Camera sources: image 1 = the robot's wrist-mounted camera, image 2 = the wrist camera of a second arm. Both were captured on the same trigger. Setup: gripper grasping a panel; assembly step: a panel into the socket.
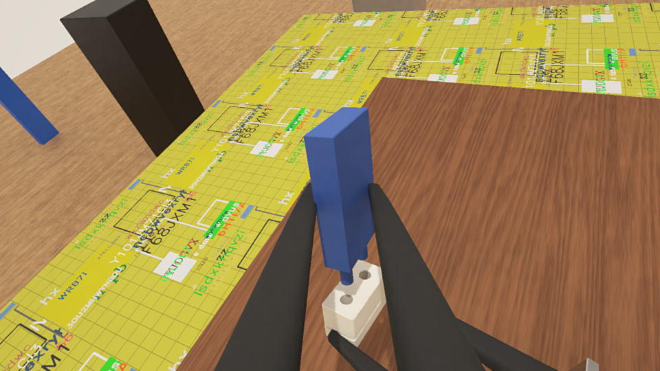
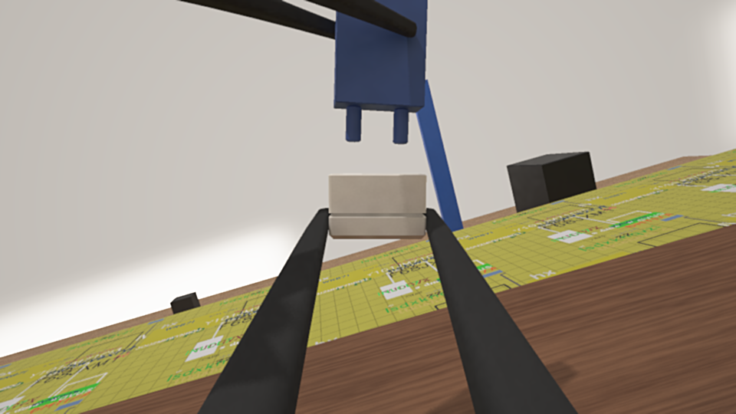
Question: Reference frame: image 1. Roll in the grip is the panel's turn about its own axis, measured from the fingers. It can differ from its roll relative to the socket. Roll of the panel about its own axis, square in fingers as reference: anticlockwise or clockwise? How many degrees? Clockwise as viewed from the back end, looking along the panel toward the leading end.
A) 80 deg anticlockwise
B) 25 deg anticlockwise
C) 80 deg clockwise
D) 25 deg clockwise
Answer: D
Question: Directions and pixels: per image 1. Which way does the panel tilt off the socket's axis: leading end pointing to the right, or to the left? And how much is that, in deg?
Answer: right, 3 deg
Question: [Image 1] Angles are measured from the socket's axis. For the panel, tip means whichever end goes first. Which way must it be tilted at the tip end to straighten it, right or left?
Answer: left
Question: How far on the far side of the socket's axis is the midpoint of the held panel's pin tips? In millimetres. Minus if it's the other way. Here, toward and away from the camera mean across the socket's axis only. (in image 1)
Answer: -0.1
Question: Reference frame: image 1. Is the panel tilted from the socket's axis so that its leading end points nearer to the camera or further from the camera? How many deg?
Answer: nearer, 3 deg
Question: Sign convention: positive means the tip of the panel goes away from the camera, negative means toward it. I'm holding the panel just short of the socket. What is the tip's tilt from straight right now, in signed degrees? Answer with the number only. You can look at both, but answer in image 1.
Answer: -3
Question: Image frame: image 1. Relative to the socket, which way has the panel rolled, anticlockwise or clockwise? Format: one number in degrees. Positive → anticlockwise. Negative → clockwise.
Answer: 8
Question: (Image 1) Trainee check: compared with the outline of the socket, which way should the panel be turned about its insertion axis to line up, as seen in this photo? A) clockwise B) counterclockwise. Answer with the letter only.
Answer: A
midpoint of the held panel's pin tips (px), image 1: (355, 269)
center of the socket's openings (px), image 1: (356, 286)
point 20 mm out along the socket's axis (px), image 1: (354, 256)
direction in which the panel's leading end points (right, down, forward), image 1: [0.12, 0.87, 0.47]
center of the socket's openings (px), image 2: (377, 174)
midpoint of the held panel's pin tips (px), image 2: (376, 142)
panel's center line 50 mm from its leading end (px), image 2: (380, 9)
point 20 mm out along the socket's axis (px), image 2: (377, 121)
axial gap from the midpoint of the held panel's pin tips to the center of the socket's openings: 11.9 mm
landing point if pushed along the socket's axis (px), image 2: (376, 174)
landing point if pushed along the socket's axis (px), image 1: (356, 286)
